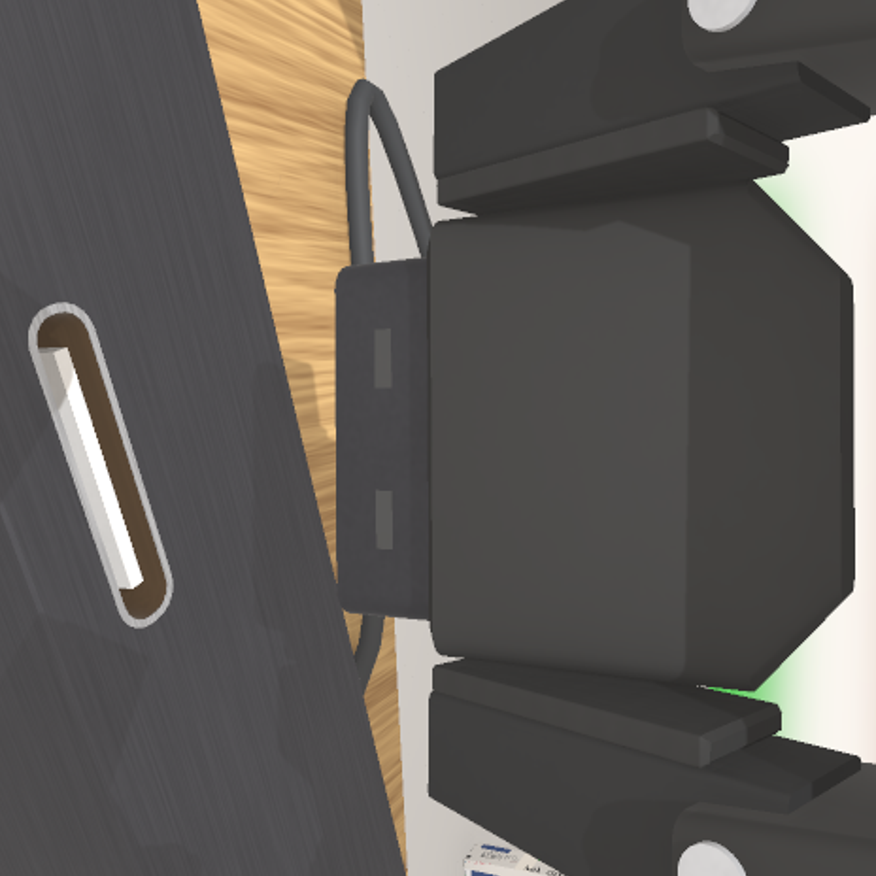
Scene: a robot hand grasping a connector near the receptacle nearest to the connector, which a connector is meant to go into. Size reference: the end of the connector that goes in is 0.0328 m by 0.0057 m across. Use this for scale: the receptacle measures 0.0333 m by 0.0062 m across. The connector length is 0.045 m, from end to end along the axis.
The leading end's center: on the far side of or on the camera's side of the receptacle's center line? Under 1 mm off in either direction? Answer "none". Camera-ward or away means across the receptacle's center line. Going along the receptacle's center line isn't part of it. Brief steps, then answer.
Leading end at x=353, y=439, receptacle at x=106, y=473
Gap along the axis ≈ 26.4 mm
Pushed straight in, it lands at x=139, y=437
Its miss has a component of 31.2 px away from the camera
Scale that way ≈ 7.48 px/mm
Offset = 31.2 / 7.48 = 4.2 mm
Answer: Far side

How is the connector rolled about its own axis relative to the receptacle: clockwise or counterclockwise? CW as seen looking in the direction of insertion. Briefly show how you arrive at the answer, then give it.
Across its leading end, its midline runs from x=351, y=268 to x=354, y=610
Matched to the receptacle, that would run from x=308, y=270 to x=391, y=588
So it's rolled about 22° clockwise
Answer: Clockwise

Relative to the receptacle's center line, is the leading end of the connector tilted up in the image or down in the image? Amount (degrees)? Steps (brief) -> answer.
Leading end at x=353, y=439
30 mm back along its center line: x=655, y=436
If it were straight, that would be at x=664, y=443
The difference has a component of 5.6 px up in the image
At about 12.29 px/mm, that's 5.6 / 12.29 = 0.5 mm
Its rear end leans asin(0.5 / 30) = 1° that way, so its leading end points down in the image
Answer: 1° down

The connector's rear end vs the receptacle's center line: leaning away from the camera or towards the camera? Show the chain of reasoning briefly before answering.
If it were straight, the connector would be seen about 57° from end-on
It's seen about 53° from end-on
Its rear end leans 57 - 53 = 4° towards the camera, so its leading end points away from the camera
Answer: Towards
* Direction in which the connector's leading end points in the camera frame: [-0.89, 0.00, 0.46]
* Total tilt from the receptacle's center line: 5°
